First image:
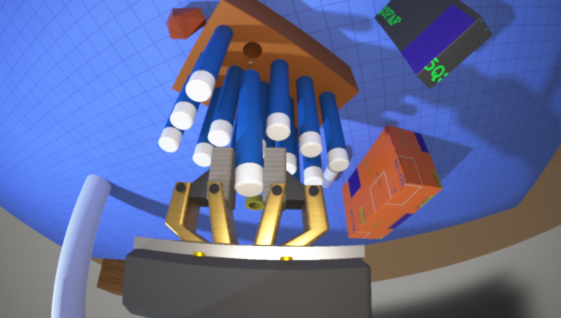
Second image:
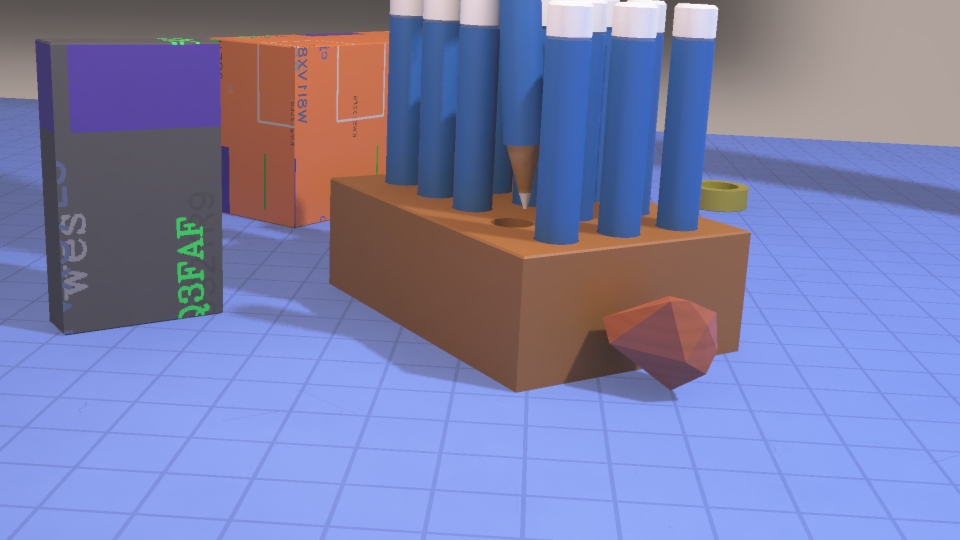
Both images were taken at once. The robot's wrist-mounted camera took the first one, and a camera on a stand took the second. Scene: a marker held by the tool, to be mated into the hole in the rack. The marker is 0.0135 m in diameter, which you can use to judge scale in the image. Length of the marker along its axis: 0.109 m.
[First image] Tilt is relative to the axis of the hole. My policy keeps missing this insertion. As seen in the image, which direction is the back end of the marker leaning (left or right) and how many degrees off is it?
Right, 5 degrees

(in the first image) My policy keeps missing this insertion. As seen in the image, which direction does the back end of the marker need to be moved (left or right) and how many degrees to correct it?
Left, 5 degrees

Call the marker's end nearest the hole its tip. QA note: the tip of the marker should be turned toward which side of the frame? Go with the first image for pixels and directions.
Right

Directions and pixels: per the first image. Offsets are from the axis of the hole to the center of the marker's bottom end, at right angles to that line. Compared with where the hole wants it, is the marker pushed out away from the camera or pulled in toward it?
Pushed out
